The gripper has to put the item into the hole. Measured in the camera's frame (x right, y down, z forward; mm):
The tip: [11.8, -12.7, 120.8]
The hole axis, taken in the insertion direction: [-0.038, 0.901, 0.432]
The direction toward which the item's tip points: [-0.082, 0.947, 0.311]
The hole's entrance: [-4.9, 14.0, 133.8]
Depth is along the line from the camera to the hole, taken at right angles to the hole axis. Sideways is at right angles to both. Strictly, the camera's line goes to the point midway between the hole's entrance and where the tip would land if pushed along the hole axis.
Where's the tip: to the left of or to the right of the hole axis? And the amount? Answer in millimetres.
right, 16 mm
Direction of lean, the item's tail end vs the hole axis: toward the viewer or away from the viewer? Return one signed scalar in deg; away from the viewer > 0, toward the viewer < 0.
8
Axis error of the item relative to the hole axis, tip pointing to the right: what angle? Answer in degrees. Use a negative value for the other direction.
-2
